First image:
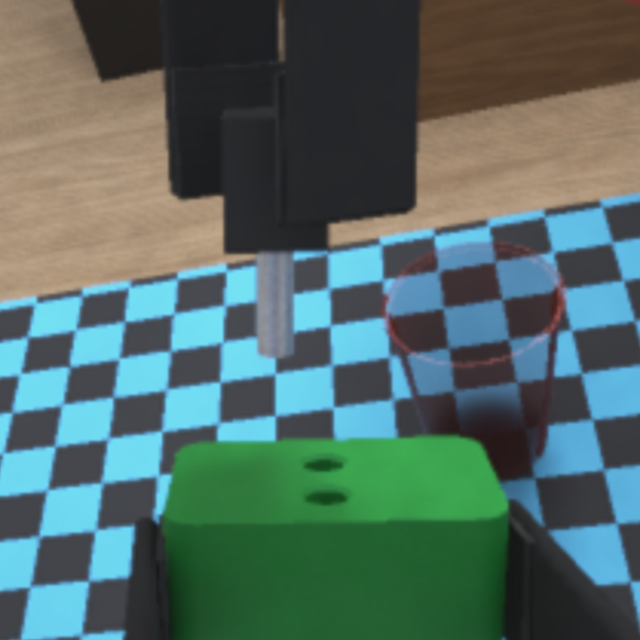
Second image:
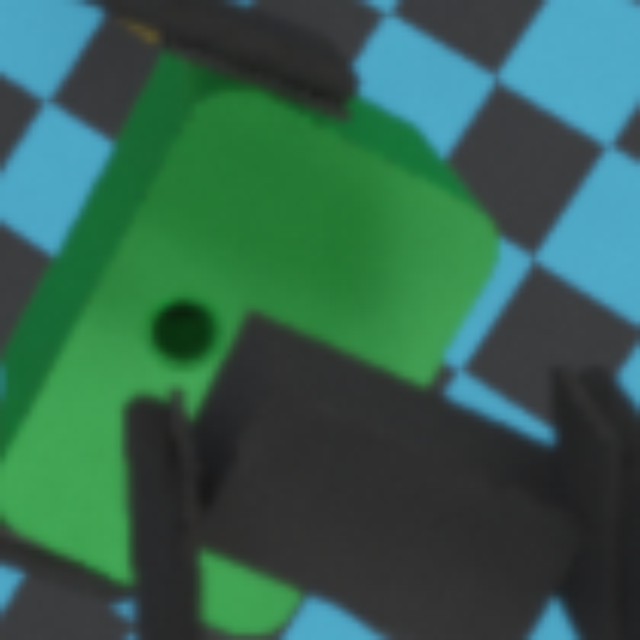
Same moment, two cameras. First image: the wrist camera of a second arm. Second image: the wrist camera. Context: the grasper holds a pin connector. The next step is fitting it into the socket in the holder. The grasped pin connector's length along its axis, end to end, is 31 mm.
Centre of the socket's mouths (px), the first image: (324, 477)
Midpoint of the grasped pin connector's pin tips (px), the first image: (274, 342)
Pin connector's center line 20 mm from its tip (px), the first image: (273, 195)
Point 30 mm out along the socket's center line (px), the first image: (321, 267)
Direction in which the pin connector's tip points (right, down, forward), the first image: [0.03, 0.95, 0.32]
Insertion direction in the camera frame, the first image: [0.05, 0.94, 0.35]
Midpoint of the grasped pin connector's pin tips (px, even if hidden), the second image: (333, 381)
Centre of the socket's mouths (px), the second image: (243, 363)
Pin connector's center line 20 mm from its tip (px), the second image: (369, 476)
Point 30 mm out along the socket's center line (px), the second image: (275, 482)
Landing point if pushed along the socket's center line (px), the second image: (307, 314)
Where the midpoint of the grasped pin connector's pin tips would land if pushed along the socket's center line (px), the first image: (277, 471)
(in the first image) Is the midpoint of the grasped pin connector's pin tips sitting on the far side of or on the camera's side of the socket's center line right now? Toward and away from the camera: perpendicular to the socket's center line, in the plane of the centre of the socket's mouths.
Far side
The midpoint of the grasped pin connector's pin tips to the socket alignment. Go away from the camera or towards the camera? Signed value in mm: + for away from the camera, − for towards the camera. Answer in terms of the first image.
-2.8
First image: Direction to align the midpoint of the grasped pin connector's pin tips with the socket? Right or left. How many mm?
6.6 mm right
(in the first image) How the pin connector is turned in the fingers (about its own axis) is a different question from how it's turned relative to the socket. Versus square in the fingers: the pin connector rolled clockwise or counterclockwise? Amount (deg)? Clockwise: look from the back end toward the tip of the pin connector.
29° clockwise
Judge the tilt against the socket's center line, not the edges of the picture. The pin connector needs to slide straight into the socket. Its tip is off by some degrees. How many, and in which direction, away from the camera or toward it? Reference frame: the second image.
2 degrees, toward the camera.
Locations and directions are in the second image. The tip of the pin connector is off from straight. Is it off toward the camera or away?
toward
